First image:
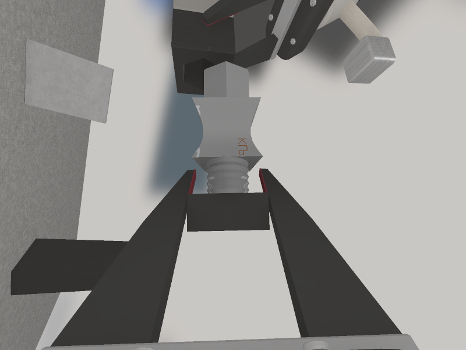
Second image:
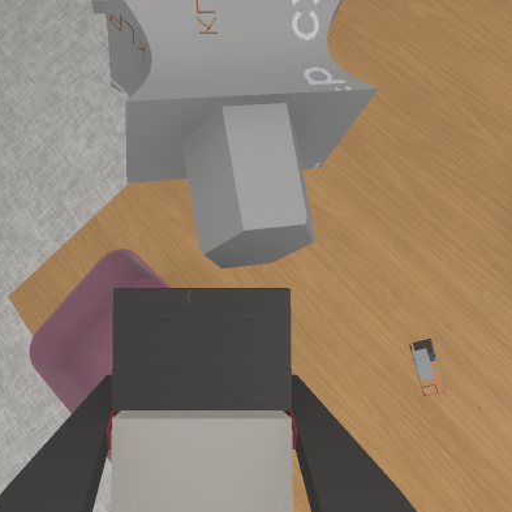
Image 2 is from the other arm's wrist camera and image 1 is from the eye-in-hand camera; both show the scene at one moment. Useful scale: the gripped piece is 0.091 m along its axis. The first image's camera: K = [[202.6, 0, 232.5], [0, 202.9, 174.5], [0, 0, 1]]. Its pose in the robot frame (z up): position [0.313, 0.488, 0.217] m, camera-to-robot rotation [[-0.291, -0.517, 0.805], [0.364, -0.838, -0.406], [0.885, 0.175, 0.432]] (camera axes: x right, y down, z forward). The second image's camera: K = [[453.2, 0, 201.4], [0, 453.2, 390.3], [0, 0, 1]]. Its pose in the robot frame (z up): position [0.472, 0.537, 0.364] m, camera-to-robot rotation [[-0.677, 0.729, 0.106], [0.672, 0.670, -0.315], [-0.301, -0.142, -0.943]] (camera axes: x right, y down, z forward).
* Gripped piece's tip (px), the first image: [226, 76]
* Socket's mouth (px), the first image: [203, 75]
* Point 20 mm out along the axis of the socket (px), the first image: [203, 100]
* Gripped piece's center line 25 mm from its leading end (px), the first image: [226, 114]
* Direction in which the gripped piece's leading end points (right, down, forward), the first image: [-0.02, -0.99, 0.10]
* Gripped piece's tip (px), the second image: [259, 248]
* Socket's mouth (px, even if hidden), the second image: [201, 306]
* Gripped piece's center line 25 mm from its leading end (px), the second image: [242, 153]
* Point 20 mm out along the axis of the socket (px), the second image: [201, 236]
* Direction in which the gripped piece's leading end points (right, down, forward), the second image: [0.17, 0.99, -0.05]
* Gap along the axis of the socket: 11 mm
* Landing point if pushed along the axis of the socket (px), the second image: [259, 293]
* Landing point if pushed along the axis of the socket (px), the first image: [225, 61]
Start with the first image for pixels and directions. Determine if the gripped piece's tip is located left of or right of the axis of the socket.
Right
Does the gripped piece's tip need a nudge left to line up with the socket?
Yes
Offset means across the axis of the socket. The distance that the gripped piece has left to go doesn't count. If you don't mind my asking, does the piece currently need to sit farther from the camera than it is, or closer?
farther
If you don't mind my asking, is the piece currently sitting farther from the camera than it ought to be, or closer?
closer
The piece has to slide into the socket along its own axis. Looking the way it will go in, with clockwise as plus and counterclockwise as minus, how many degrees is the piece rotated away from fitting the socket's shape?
-9.0°
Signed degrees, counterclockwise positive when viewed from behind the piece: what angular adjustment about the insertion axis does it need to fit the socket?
-9.0
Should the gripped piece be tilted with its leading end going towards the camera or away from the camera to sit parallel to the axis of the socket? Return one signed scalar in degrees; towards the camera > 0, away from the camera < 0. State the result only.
-9.5
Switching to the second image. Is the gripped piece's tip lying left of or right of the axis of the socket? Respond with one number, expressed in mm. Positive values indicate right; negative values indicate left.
15
